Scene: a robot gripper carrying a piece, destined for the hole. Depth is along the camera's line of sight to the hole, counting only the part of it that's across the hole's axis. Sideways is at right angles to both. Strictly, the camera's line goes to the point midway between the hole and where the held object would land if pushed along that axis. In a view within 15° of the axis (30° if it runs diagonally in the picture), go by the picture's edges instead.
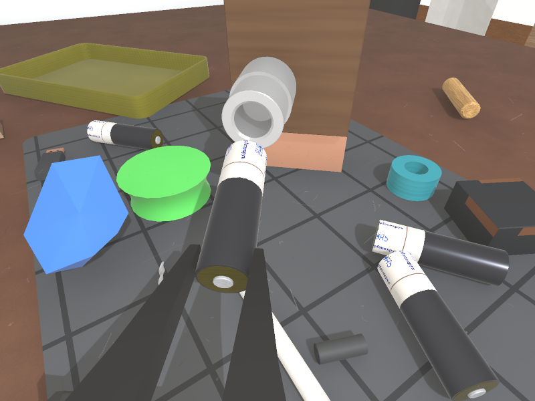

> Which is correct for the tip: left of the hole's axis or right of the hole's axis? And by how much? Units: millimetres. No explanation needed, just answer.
4.5 mm right
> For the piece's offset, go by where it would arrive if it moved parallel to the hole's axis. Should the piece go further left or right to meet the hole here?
left
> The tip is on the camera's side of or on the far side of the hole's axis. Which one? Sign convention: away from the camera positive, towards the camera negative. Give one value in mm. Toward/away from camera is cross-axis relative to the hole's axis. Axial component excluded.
+2.4
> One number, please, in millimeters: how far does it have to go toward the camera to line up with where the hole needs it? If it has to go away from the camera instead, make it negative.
+2.4 mm
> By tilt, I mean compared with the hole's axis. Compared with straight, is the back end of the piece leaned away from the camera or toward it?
Away from the camera
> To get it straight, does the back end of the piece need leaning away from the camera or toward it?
Toward the camera
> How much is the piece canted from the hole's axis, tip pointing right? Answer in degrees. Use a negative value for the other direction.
-7
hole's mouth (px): [252, 121]
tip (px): [246, 156]
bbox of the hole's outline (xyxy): [233, 103, 271, 139]
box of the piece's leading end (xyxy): [226, 140, 267, 171]
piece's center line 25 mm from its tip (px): [240, 191]
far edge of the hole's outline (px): [245, 137]
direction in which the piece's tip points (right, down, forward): [0.08, -0.73, 0.68]
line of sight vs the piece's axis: 40 deg
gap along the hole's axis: 30.9 mm
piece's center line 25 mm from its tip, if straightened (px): [234, 186]
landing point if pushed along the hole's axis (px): [257, 128]
